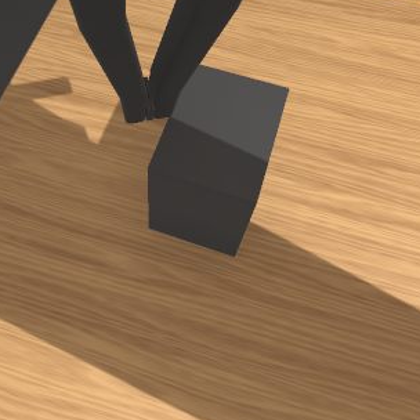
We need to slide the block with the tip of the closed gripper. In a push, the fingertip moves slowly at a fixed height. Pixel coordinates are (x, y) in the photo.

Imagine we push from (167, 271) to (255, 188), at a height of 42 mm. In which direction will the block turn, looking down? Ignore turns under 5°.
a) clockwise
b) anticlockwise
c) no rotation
b
